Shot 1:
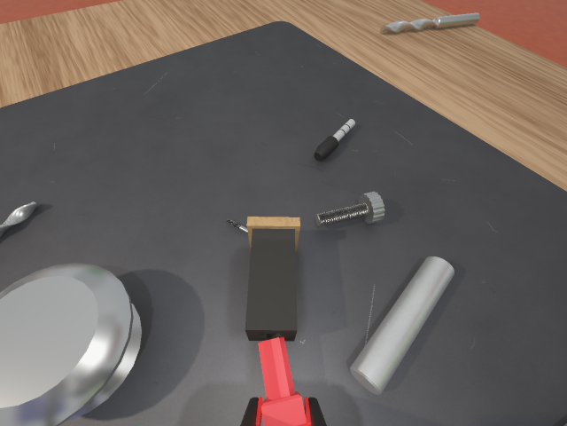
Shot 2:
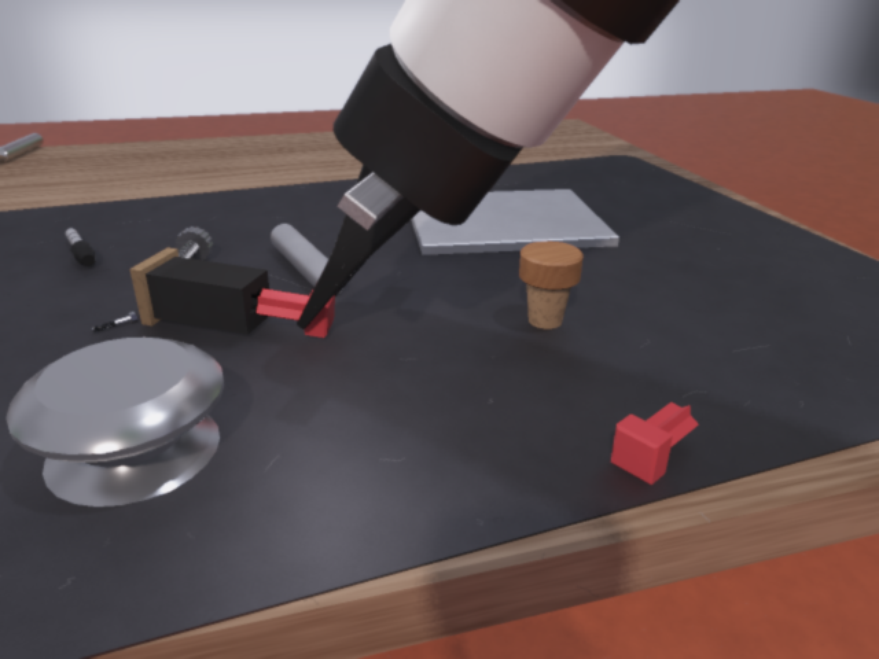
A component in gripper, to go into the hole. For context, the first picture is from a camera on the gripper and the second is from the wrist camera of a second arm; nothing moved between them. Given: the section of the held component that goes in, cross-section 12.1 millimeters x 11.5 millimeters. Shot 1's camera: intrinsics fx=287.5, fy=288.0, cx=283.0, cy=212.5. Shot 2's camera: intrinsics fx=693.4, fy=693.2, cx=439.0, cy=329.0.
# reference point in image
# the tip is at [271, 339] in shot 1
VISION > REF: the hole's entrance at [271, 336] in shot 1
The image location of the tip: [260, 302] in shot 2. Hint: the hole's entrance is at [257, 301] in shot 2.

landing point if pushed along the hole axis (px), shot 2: [257, 302]
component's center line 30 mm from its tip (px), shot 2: [325, 312]
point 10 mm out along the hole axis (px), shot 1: [270, 360]
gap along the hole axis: 2 mm
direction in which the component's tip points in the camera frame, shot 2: [-0.99, -0.16, 0.02]
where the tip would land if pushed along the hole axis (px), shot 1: [271, 336]
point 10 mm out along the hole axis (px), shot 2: [277, 305]
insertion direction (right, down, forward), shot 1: [0.00, -0.83, 0.56]
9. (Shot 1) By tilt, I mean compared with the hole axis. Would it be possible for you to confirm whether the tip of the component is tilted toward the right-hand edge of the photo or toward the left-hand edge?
It is tilted toward the left-hand edge.
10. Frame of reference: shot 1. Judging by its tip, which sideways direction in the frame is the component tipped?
Left
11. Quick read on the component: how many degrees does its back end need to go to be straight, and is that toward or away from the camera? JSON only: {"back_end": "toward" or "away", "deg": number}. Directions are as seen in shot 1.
{"back_end": "toward", "deg": 6.8}
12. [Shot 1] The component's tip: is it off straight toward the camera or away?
Toward, by 6.8°.
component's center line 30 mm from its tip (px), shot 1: [284, 419]
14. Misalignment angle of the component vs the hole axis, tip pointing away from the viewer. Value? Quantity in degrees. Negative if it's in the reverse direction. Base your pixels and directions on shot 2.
-13.9
